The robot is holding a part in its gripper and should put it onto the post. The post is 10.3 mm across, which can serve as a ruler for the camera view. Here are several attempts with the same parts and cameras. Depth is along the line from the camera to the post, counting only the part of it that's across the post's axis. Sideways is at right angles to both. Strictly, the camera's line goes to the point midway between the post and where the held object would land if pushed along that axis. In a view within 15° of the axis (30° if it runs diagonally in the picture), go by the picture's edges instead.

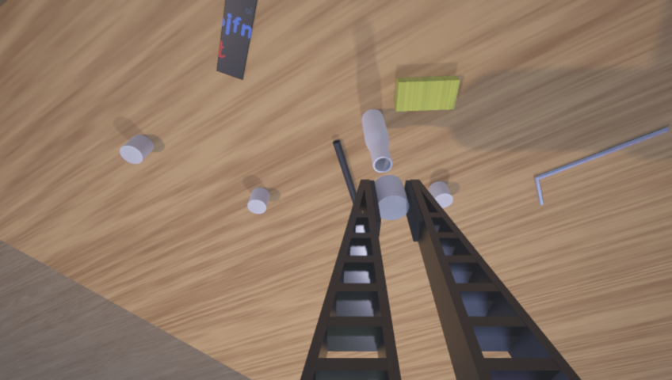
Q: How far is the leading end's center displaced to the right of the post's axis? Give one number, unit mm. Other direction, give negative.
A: 0.0
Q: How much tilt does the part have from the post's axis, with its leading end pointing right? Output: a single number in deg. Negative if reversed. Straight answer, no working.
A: 0
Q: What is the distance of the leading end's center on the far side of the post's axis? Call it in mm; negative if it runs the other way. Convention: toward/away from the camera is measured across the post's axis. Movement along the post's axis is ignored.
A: 0.0
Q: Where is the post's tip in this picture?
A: (382, 164)
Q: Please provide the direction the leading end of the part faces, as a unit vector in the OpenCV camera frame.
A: [0.00, -0.61, 0.79]
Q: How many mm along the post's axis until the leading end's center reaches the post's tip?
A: 19.0 mm

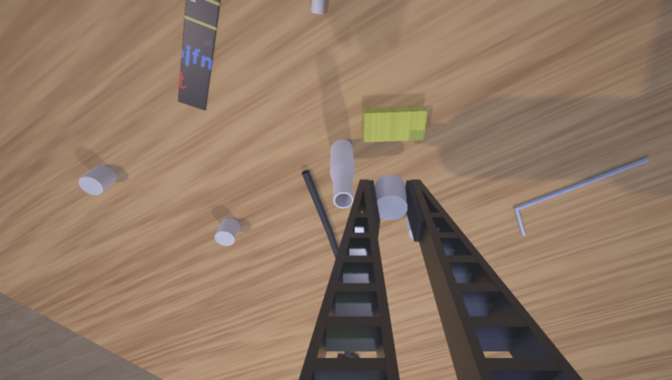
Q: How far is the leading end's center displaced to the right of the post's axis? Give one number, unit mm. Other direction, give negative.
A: +23.2
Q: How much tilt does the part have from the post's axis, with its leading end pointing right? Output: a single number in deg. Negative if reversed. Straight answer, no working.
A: +7
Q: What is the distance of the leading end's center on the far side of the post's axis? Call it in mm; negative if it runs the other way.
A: -5.5
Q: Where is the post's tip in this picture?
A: (343, 200)
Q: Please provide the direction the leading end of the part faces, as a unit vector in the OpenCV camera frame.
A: [0.12, -0.61, 0.78]
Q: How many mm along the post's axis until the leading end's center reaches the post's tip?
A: 1.8 mm

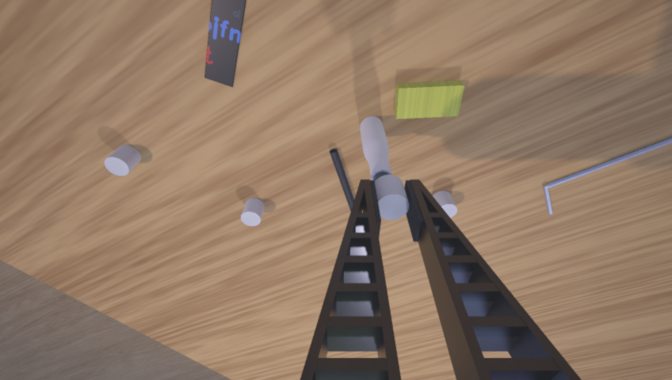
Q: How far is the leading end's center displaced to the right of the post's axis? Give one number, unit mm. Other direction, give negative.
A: +1.9
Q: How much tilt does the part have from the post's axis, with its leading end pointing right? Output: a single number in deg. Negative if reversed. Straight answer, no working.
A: 0
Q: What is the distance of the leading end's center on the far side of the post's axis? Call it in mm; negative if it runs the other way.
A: +1.7
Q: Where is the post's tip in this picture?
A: (382, 178)
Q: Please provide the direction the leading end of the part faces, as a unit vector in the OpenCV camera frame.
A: [0.01, -0.59, 0.81]
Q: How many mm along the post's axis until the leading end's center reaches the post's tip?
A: 5.2 mm

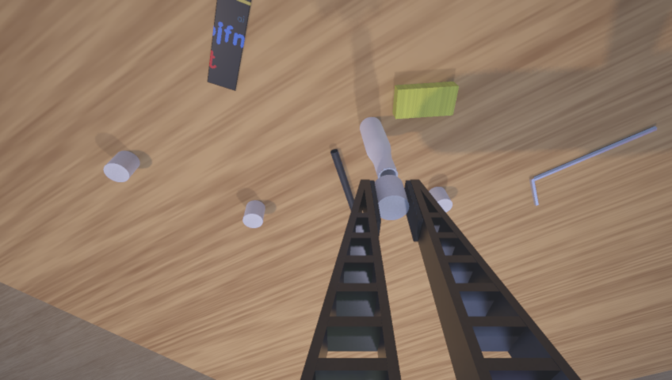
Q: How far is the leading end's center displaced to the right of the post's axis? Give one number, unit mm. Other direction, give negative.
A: -1.9
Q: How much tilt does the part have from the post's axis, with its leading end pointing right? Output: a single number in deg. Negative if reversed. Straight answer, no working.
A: +4
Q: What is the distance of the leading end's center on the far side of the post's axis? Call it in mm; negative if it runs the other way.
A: -2.9
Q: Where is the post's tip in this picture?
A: (388, 176)
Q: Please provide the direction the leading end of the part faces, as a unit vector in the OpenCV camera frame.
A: [0.00, -0.61, 0.79]
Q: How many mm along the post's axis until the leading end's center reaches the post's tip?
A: 11.5 mm

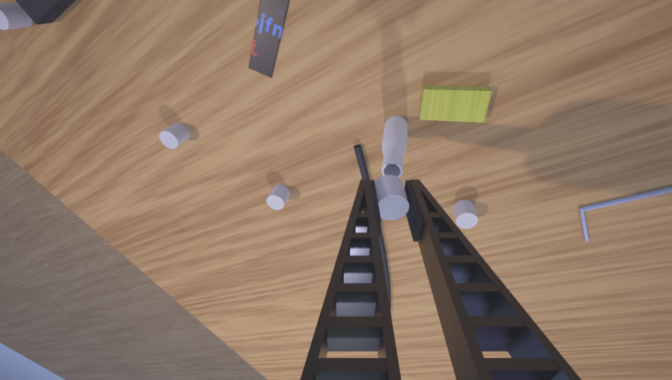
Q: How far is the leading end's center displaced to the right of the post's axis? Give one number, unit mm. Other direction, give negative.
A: -1.4
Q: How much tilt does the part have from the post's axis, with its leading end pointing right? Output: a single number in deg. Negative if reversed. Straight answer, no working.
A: -11
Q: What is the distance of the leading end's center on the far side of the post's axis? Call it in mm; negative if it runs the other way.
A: +1.4
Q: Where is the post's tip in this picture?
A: (391, 171)
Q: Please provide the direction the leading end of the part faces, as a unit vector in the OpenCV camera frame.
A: [0.00, -0.61, 0.79]
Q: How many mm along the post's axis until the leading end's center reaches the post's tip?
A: 12.0 mm

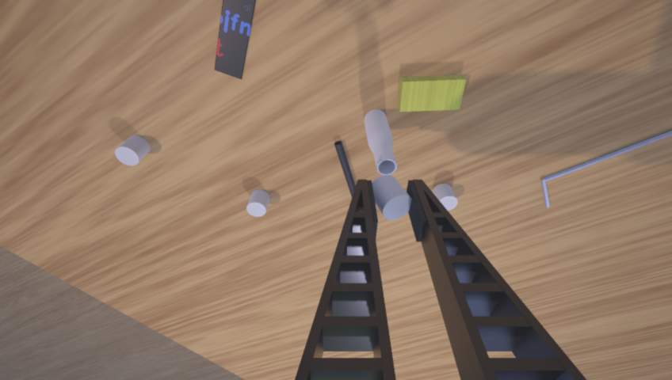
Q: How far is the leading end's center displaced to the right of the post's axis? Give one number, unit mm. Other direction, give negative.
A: -4.0
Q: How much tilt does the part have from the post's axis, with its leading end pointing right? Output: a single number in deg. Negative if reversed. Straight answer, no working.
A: -17
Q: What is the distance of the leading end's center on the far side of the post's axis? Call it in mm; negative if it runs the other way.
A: +1.1
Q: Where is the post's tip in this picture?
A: (386, 167)
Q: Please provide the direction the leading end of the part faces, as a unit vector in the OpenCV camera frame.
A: [-0.31, -0.60, 0.73]
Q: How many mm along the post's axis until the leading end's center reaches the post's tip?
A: 13.5 mm

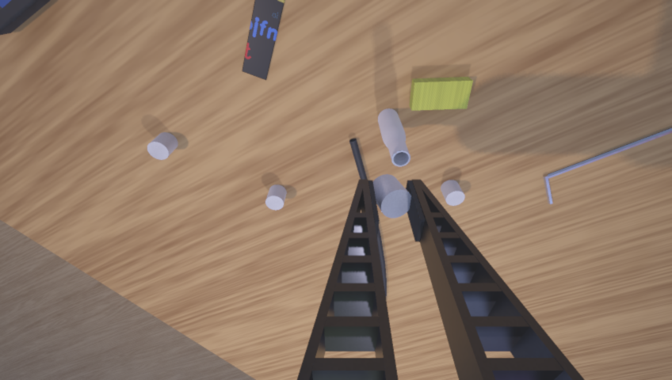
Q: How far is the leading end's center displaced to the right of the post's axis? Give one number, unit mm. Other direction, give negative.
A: -12.0
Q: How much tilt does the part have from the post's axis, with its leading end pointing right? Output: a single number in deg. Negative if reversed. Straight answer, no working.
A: -15
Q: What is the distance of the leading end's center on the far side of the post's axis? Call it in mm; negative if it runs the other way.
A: -4.6
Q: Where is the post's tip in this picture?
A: (401, 158)
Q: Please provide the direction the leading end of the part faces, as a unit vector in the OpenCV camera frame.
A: [-0.22, -0.47, 0.85]
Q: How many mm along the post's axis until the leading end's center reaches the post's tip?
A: 28.3 mm

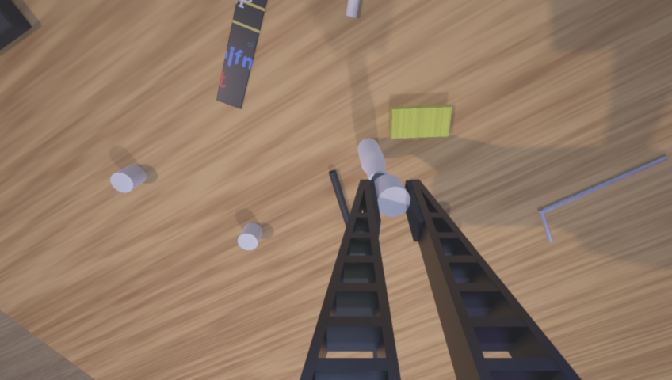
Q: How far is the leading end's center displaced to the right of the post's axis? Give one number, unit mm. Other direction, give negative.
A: +2.2
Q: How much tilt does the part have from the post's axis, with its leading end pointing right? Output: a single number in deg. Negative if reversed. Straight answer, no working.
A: -2
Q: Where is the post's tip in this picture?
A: (379, 180)
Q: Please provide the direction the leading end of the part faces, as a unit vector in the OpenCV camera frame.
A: [-0.04, -0.40, 0.92]
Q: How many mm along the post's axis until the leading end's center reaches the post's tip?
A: 9.2 mm
